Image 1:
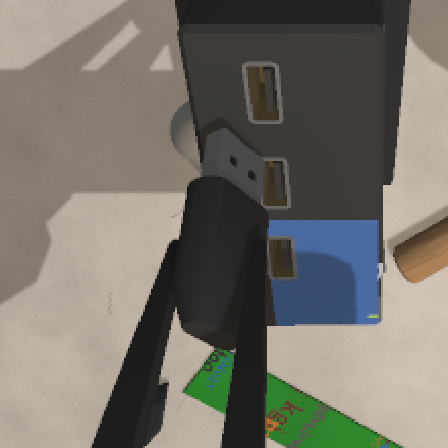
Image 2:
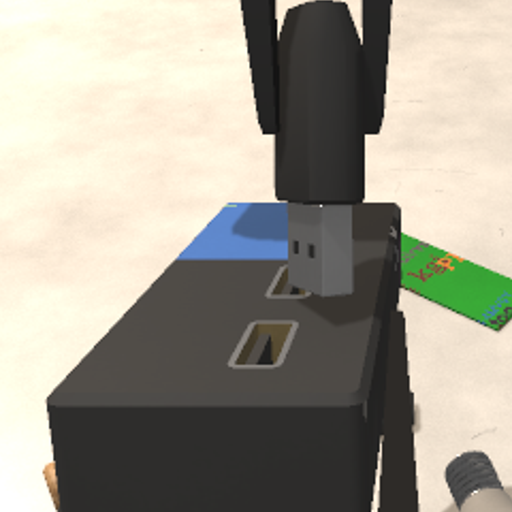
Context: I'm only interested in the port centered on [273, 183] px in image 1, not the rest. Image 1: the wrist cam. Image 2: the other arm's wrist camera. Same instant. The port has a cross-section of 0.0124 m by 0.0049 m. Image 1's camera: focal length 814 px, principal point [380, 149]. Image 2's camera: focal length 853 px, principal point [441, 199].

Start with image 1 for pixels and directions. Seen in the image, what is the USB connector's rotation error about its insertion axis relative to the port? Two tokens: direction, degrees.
anticlockwise 32
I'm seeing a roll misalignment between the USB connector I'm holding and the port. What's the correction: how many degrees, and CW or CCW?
32° CW
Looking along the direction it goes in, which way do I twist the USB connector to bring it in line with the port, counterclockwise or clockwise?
Twist it 32° clockwise.
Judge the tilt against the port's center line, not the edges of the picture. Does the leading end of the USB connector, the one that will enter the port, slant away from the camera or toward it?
toward
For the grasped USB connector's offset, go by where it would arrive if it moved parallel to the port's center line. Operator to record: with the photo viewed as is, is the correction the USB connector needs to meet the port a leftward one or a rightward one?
Rightward
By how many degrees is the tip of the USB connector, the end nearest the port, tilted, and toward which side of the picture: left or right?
3° to the left
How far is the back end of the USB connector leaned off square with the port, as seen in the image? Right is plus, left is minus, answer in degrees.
3°
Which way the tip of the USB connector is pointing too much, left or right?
It points too much to the left.
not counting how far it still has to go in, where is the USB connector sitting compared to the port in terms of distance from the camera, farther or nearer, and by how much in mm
nearer, 10.8 mm
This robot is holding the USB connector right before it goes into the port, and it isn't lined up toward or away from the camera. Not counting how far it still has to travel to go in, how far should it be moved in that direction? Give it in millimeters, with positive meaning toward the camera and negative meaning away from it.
-10.8 mm
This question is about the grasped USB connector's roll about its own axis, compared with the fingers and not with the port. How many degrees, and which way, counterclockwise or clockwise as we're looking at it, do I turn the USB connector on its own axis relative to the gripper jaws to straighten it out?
32 degrees clockwise
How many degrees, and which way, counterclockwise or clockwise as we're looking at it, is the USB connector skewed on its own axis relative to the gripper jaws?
32 degrees counterclockwise
